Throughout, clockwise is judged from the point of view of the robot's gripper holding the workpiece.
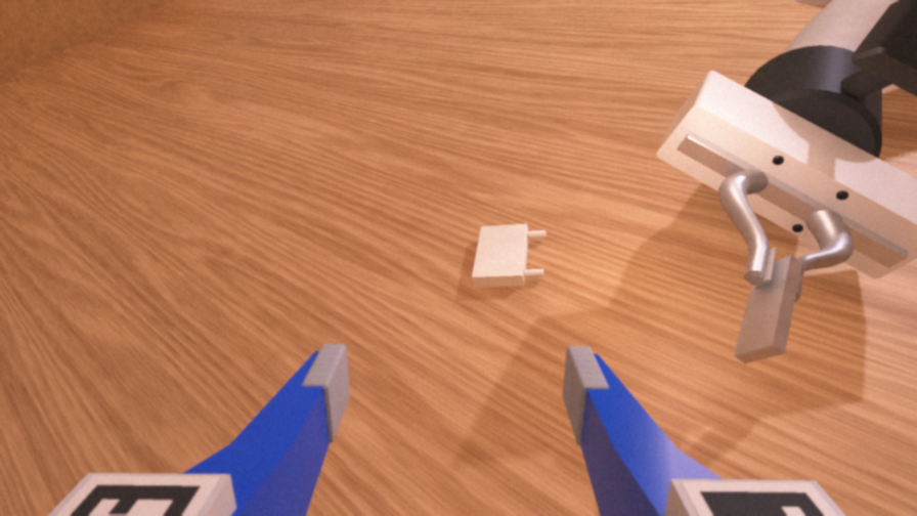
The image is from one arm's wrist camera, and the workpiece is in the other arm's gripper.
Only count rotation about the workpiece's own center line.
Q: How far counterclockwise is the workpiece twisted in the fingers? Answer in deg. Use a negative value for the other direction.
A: +9

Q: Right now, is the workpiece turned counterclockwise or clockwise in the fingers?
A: Counterclockwise

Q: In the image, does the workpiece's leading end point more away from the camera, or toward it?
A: Toward
